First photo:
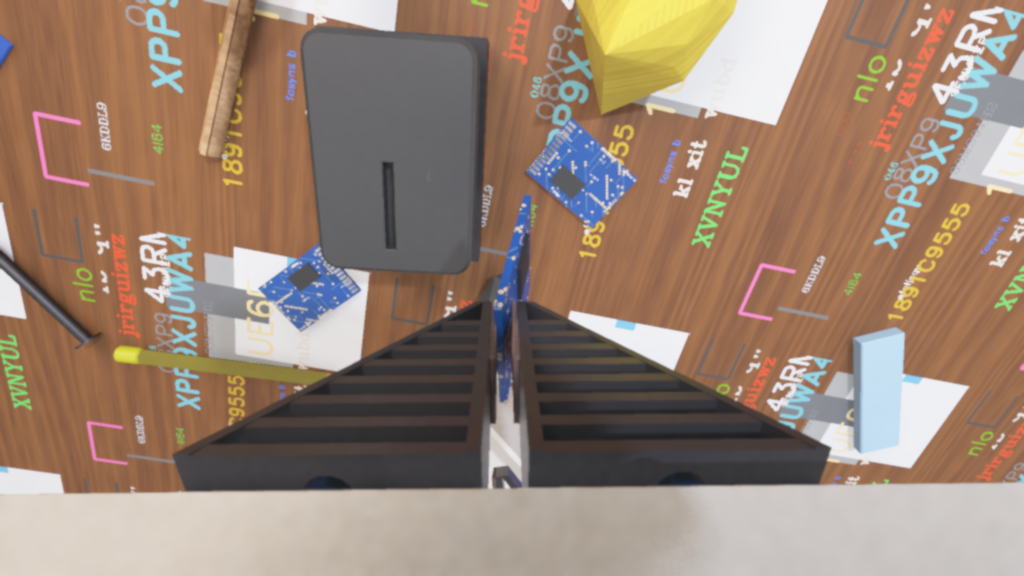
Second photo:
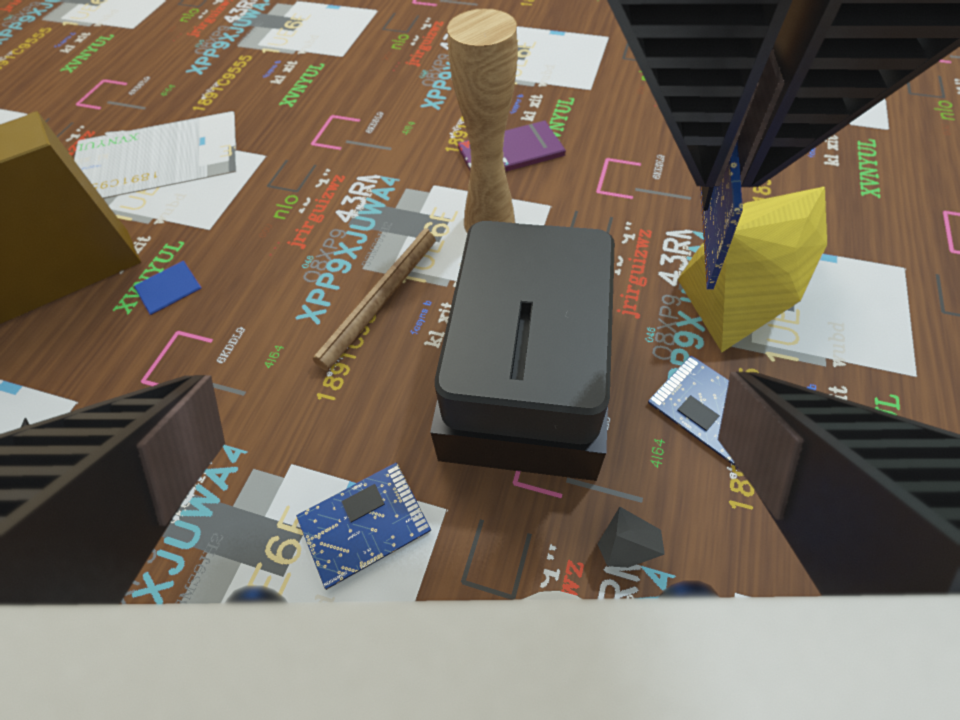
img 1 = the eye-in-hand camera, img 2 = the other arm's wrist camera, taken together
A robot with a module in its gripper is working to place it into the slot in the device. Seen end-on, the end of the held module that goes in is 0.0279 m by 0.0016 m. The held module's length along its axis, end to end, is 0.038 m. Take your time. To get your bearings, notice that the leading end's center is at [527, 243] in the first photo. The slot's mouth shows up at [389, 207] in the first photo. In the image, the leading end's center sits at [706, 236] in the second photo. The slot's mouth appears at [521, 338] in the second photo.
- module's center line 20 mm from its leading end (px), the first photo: [515, 296]
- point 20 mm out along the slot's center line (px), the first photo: [374, 224]
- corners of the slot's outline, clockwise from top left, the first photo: [381, 162], [392, 163], [395, 250], [385, 249]
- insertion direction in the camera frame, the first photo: [-0.01, -0.40, 0.92]
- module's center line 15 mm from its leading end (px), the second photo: [715, 206]
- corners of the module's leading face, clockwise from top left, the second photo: [699, 187], [706, 186], [713, 289], [706, 290]
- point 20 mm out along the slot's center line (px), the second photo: [523, 298]
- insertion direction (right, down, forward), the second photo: [0.04, 0.54, 0.84]
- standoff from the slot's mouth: 44.5 mm
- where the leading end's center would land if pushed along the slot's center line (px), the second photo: [665, 340]
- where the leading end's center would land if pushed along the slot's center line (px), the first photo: [521, 202]
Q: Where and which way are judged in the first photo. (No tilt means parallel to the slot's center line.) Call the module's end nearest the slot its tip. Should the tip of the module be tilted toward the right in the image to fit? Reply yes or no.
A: no
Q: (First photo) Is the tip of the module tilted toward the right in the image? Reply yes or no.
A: yes
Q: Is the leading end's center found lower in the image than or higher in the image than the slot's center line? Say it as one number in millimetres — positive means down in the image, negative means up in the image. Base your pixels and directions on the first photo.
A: -1.8
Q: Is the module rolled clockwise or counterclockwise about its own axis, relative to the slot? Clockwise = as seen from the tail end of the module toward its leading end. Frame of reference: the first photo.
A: counterclockwise
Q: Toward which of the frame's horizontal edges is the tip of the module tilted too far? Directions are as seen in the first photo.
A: Toward the top edge
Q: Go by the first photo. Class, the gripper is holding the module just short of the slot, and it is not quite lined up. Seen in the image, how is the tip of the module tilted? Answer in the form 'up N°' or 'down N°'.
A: up 18°
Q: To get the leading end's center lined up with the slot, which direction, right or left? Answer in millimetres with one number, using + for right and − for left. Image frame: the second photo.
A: -43.5
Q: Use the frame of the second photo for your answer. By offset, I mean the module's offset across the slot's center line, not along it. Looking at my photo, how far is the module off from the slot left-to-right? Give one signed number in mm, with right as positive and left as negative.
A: +43.5 mm
